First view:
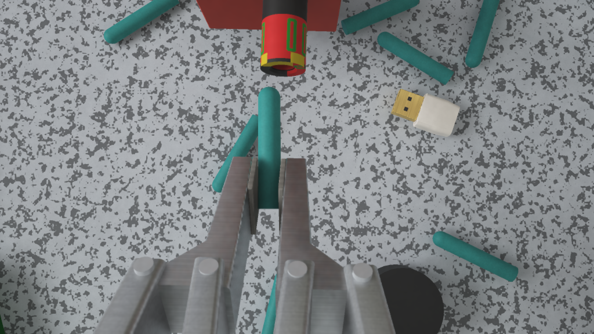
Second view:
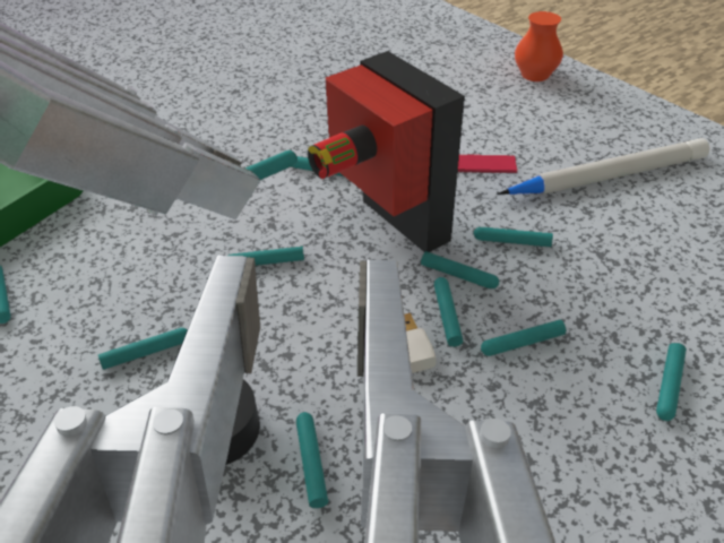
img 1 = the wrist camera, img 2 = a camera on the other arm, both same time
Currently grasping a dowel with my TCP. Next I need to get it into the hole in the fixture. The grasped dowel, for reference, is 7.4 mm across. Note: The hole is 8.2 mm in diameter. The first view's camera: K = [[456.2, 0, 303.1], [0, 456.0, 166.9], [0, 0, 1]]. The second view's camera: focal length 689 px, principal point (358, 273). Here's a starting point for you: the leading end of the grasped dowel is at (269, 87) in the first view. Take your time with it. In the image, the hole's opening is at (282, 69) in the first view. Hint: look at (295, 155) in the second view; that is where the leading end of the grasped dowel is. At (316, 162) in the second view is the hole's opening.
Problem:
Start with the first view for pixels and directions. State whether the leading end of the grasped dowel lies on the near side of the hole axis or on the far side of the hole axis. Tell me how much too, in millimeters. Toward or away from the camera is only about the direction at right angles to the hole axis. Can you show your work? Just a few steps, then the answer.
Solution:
The first view: tip at (269, 87), hole at (282, 69)
The second view: tip at (295, 155), hole at (316, 162)
Let g be the gap along the axis, d the offset away from the first view's camera, and s the offset to the right in the first view
s ≈ -4.4 mm
In the first view it looks 6.0 mm out along the axis: 0.95 g + 0.32 d = 6.0
In the second view it looks -6.2 mm across the axis (down is positive): 0.74 d + 0.68 s = -6.2
Solving: g = 7.8 mm, d = -4.3 mm
=> Near side, 4.3 mm
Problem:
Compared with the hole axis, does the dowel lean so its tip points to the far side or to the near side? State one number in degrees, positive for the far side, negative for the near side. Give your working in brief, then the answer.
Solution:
If it were straight, the dowel would be seen about 73° from end-on
It's seen about 73° from end-on
Its tail end leans 73 - 73 = 0°
=> 0
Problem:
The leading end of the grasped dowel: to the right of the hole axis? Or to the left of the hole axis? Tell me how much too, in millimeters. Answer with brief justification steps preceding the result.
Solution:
Tip at (269, 87), hole at (282, 69)
Gap along the axis ≈ 7.8 mm
Pushed straight in, it lands at (270, 64)
Its miss has a component of 13.0 px left
Scale that way ≈ 2.96 px/mm
Offset = 13.0 / 2.96 = 4.4 mm
=> Left, 4.4 mm
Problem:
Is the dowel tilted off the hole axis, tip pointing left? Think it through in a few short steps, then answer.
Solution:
Tip at (269, 87)
30 mm back along its center line: (269, 177)
If it were straight, that would be at (265, 177)
The difference has a component of 3.5 px right
At about 3.1 px/mm, that's 3.5 / 3.1 = 1.1 mm
Its tail end leans asin(1.1 / 30) = 2° that way, so its tip points left
=> Yes
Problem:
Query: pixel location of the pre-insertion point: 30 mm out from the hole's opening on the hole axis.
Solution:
(280, 155)
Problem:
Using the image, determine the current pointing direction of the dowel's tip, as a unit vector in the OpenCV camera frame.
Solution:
[-0.01, -0.99, 0.12]
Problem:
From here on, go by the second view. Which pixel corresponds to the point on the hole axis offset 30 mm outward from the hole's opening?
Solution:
(257, 187)
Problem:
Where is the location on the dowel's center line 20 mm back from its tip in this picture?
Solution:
(256, 172)
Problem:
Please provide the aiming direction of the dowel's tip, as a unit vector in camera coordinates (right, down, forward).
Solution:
[0.79, -0.43, 0.44]
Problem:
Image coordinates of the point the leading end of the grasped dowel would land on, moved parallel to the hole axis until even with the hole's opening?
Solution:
(311, 149)
